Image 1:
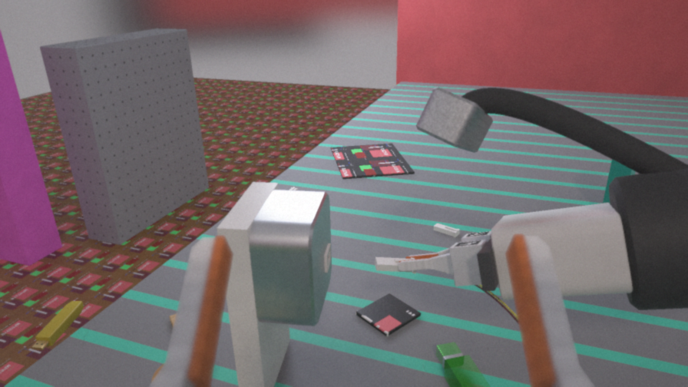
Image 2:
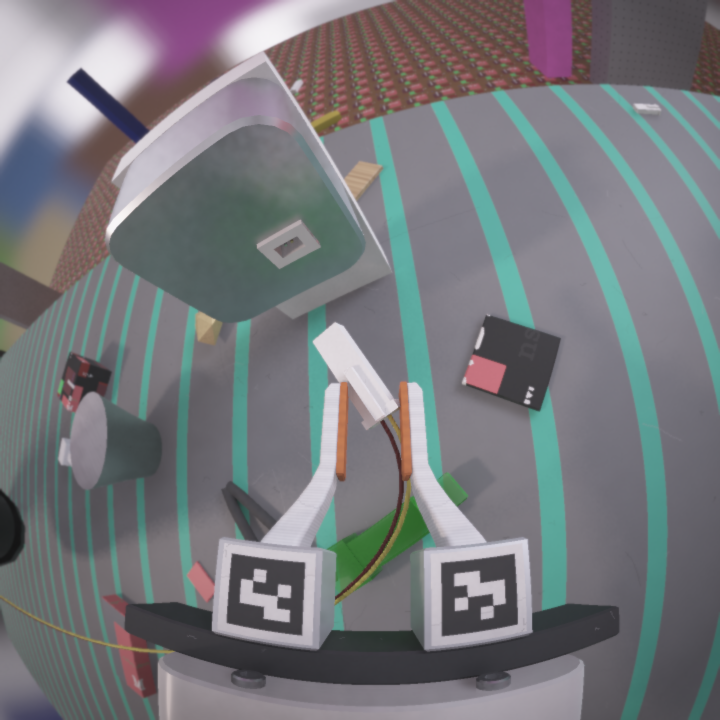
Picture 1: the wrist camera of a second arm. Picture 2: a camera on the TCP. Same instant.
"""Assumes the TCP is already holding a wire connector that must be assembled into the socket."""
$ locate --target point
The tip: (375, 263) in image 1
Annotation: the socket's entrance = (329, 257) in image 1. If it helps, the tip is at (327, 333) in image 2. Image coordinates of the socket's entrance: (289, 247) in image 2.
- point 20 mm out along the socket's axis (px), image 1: (363, 259)
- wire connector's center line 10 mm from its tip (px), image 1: (392, 264)
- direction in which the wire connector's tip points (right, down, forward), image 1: [-0.98, -0.07, -0.17]
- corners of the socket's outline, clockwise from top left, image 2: (273, 249), (296, 236), (305, 246), (282, 258)
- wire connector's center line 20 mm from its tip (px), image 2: (375, 403)
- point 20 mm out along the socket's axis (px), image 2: (303, 307)
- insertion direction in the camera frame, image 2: [-0.27, -0.88, 0.40]
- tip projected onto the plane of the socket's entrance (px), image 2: (306, 250)
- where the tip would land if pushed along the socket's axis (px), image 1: (330, 261)

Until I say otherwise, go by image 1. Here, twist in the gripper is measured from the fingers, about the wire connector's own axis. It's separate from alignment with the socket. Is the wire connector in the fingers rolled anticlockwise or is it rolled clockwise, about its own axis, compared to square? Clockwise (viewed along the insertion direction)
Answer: anticlockwise

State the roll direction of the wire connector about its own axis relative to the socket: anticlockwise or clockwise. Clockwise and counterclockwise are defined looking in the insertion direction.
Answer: anticlockwise

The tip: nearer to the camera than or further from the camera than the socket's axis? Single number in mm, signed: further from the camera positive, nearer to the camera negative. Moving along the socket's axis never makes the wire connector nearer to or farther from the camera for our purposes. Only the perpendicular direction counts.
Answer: +4.6

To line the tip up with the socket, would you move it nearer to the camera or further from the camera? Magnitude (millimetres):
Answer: nearer, 4.6 mm

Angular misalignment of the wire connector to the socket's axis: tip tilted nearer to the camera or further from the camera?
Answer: nearer

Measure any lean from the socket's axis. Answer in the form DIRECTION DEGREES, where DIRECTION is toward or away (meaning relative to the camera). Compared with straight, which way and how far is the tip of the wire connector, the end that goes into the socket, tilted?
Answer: toward 17.6

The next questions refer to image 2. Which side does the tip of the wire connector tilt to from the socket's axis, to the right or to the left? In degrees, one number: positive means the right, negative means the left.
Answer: -17.3

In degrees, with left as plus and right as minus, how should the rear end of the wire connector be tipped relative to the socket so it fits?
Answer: +17.3°
